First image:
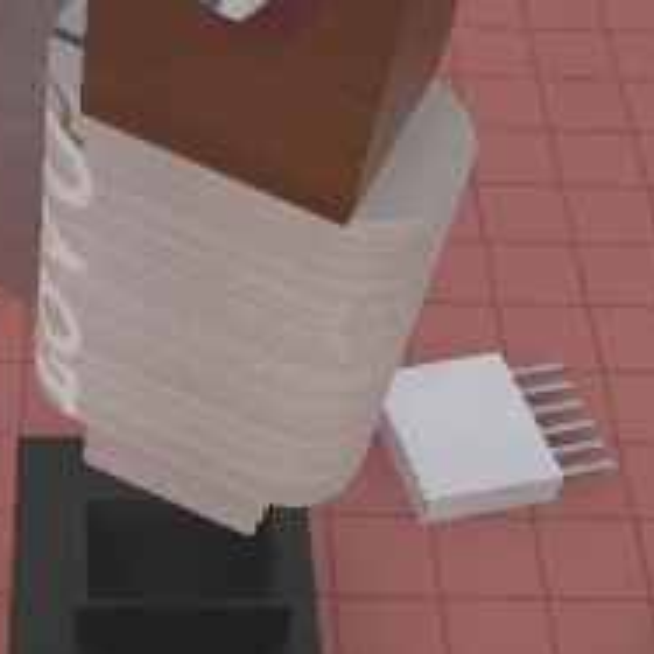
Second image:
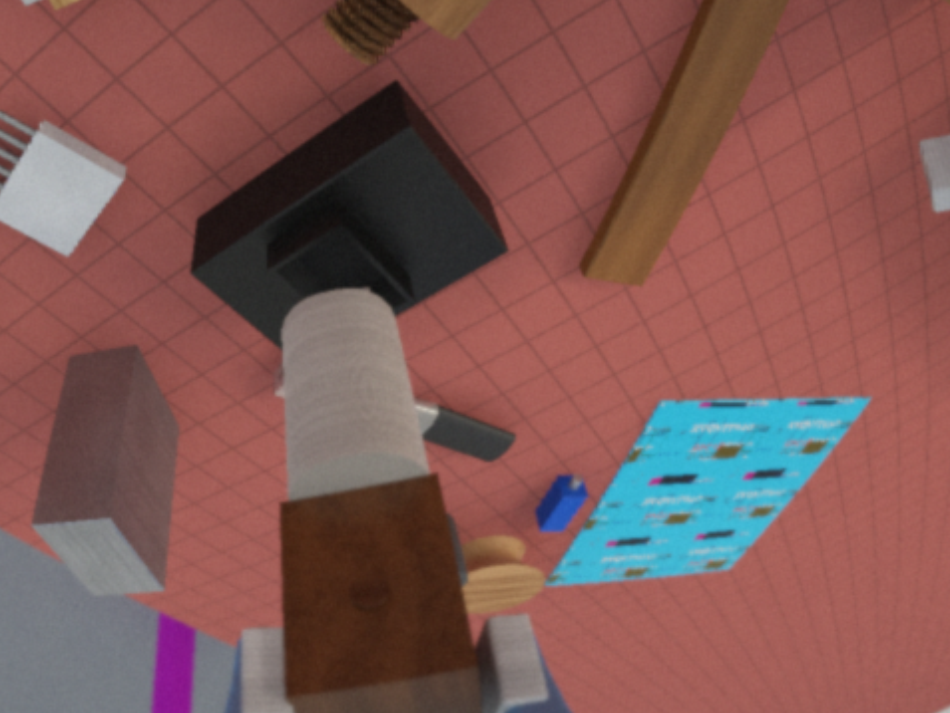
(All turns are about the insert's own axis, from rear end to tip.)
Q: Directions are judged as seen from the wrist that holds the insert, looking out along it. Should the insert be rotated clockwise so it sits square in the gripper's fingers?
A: yes
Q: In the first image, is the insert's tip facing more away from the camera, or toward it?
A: away
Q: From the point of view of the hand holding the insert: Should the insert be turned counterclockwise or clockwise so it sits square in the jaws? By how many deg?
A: 14 degrees clockwise
